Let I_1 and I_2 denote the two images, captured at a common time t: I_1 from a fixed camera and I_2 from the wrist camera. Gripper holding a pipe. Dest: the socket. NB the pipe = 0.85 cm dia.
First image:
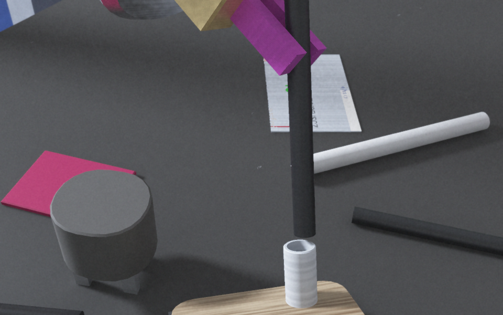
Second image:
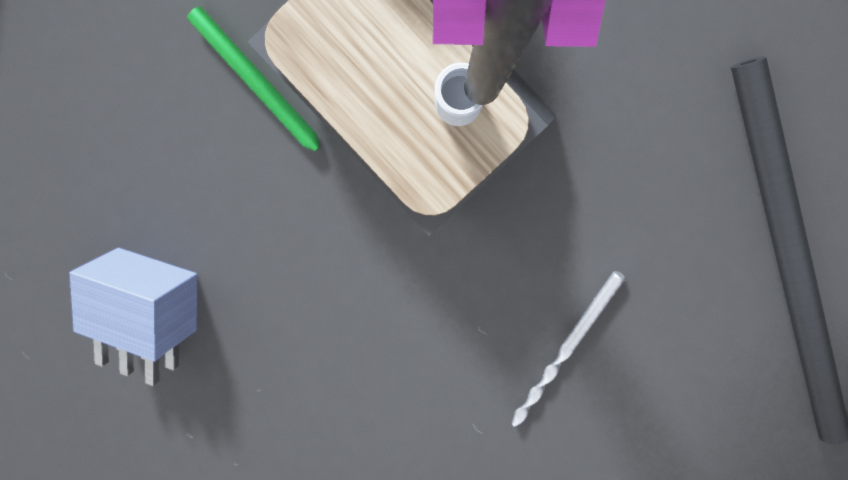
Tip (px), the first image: (304, 233)
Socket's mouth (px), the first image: (299, 245)
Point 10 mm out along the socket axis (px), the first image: (298, 221)
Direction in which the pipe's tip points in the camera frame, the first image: [0.06, 0.96, 0.27]
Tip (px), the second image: (482, 86)
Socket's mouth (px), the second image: (461, 89)
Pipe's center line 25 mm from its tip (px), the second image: (490, 65)
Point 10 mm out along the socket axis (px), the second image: (462, 82)
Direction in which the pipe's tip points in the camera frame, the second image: [0.02, -0.05, 1.00]
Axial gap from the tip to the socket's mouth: 3.2 mm
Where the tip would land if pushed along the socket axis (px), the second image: (481, 88)
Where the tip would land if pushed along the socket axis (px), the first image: (305, 241)
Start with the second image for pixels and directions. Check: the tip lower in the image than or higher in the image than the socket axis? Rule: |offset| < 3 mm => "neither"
neither
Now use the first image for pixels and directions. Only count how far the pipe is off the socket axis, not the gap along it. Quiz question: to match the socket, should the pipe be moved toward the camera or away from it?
Toward it
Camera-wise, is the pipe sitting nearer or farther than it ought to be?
farther
